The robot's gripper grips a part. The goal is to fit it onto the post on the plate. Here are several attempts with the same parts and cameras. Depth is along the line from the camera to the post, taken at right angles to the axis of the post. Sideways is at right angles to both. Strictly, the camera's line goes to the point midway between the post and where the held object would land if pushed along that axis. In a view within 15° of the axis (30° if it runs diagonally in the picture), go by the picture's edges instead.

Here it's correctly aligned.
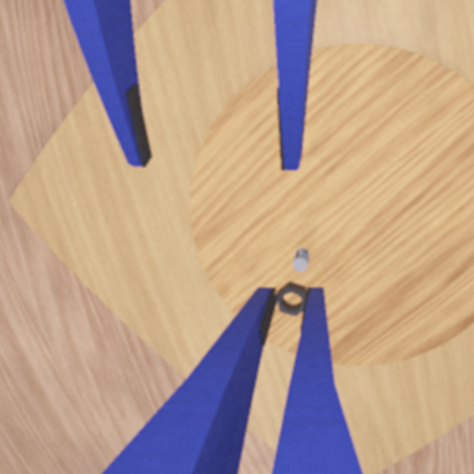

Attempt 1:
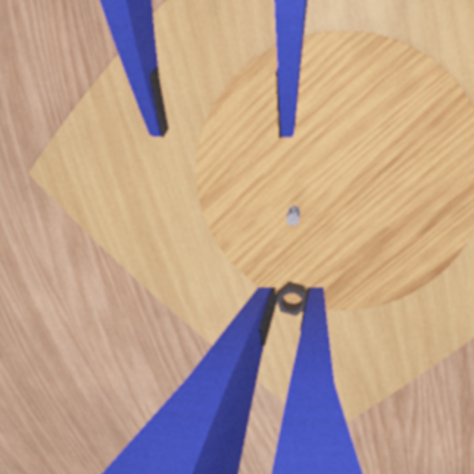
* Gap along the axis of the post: 60.0 mm

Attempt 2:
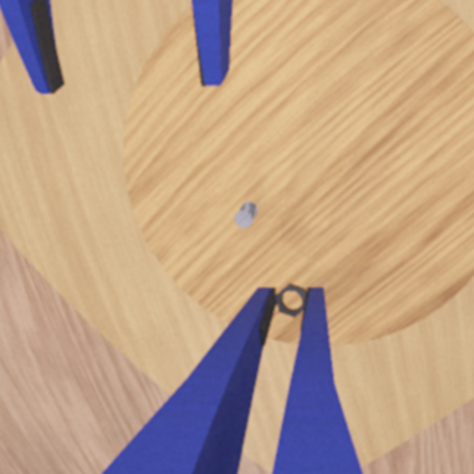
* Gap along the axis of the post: 1.8 mm

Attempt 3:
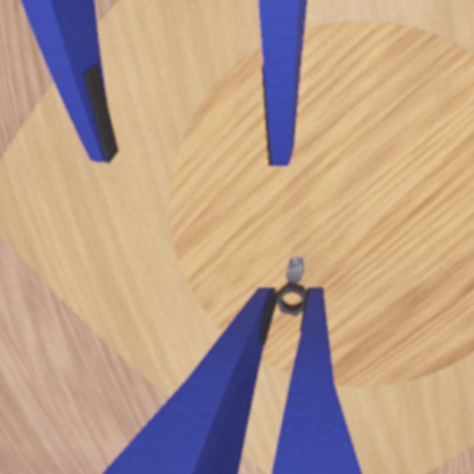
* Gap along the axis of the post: 0.9 mm

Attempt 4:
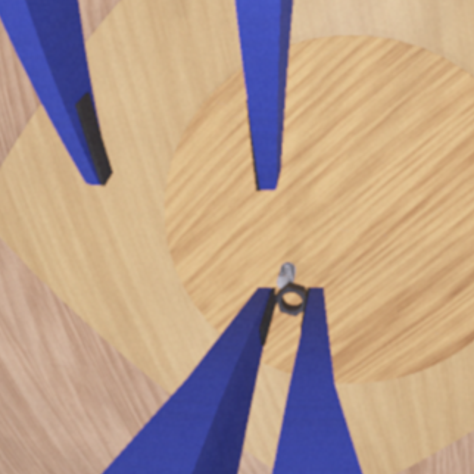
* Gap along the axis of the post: 5.9 mm

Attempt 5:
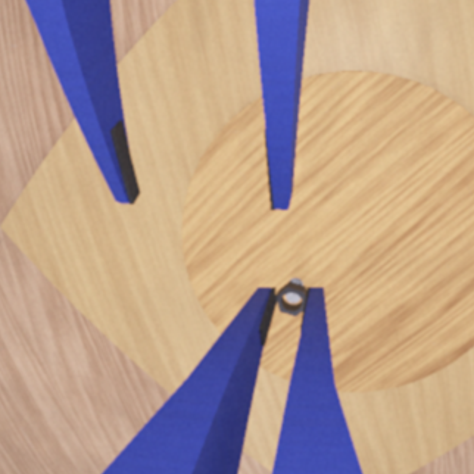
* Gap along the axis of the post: 17.6 mm

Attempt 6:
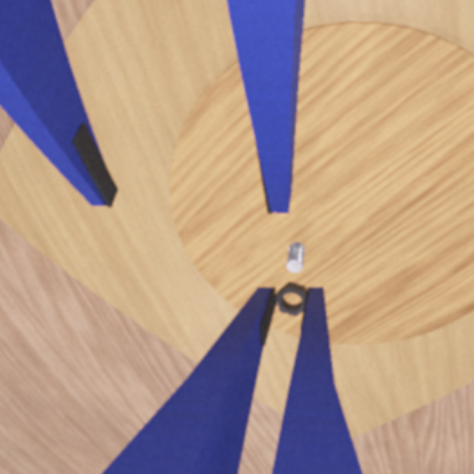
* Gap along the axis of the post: 12.6 mm

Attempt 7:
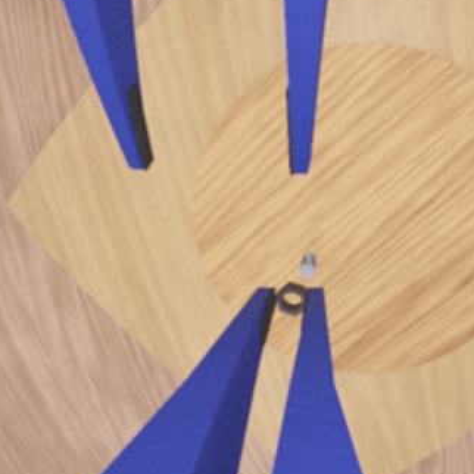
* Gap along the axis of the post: 18.3 mm
